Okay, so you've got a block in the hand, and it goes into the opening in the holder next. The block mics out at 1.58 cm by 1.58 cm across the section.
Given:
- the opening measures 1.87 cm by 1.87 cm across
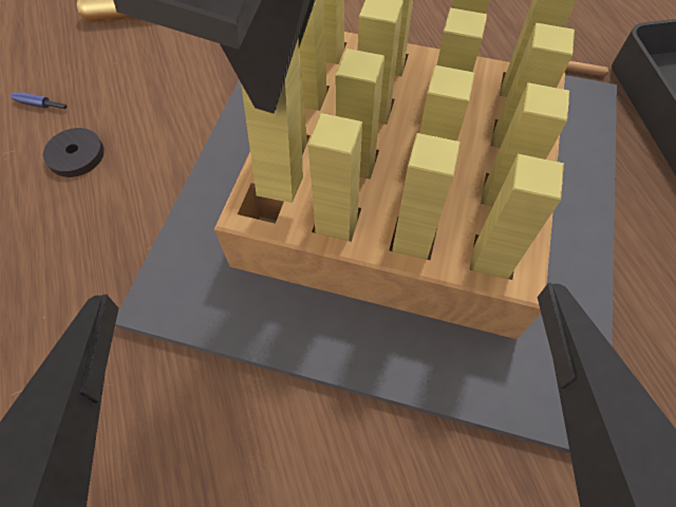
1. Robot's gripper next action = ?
Swing the block's tail end 4° to the left and 9° toward the viewer, pivoting on its tip. Shift the block 9 mm to the left and 7 mm away from the viewer. Then push it straight in.
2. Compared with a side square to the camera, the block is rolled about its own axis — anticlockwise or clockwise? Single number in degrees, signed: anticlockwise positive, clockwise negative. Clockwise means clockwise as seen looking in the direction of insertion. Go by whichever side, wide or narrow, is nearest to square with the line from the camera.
-21
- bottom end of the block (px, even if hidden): (280, 187)
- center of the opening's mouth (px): (262, 202)
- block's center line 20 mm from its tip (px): (277, 151)
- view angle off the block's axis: 46°
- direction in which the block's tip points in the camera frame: [-0.04, 0.62, 0.78]
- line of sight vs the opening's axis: 35°
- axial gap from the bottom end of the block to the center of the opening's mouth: 18 mm
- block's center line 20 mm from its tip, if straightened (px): (274, 157)
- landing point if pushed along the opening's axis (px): (284, 210)
